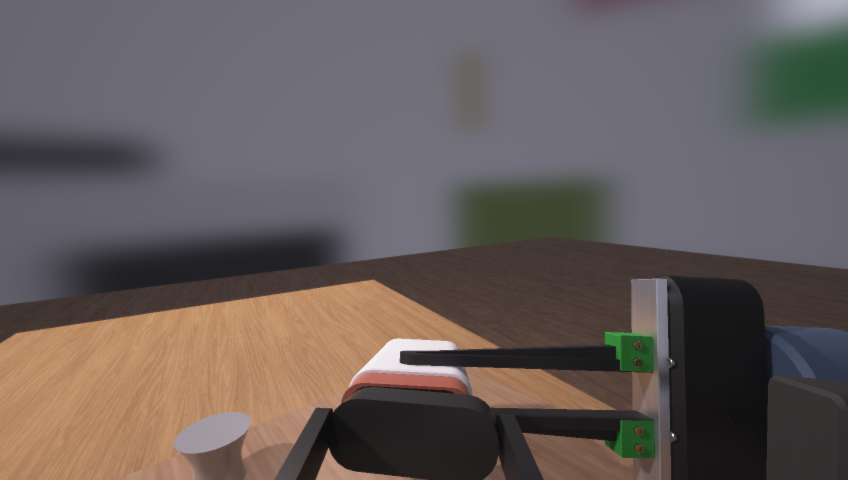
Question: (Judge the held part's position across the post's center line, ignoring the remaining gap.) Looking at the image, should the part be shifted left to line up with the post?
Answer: Yes
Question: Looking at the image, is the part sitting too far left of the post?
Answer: No
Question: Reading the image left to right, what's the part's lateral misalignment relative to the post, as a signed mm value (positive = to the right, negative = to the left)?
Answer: +5.5 mm
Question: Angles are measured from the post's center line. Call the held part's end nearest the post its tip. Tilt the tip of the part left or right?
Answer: Left
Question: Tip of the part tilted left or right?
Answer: Right
